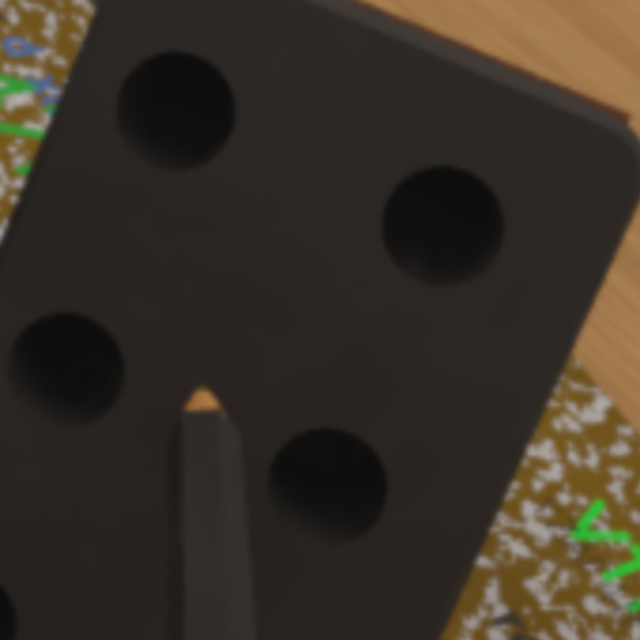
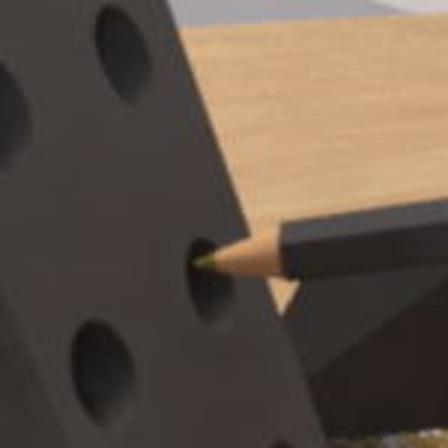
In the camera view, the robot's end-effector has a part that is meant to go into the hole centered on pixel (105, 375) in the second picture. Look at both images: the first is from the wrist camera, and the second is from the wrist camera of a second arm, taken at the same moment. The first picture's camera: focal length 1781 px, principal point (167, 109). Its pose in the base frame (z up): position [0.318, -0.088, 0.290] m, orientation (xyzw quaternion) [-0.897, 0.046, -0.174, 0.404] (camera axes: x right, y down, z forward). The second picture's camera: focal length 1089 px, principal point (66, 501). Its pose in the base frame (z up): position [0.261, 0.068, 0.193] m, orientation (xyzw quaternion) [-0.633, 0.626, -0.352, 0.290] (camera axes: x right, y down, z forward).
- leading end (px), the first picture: (201, 388)
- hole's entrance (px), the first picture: (65, 371)
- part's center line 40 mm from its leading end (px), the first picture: (209, 578)
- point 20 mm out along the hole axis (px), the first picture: (38, 408)
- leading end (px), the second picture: (196, 264)
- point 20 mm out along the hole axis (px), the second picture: (238, 341)
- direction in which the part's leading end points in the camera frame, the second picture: [-0.92, 0.05, 0.39]
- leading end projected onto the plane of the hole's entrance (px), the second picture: (139, 282)
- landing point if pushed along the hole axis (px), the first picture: (208, 371)
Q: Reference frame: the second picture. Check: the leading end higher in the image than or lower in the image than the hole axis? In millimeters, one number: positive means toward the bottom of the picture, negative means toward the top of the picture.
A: -11
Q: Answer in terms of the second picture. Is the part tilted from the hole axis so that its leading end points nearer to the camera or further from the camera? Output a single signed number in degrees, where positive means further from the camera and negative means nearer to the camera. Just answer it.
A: -13
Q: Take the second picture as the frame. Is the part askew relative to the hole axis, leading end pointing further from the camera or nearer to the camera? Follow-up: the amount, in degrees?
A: nearer, 13 deg
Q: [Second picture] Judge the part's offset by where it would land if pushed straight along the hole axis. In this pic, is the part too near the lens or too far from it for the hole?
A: Too far
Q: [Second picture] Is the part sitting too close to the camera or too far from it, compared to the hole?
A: Too far
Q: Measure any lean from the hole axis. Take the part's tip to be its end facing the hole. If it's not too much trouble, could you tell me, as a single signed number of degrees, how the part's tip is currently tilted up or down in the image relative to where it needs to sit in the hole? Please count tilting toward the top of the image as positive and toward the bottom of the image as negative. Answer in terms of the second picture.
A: +9°
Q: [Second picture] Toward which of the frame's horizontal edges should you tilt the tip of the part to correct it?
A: Toward the bottom edge
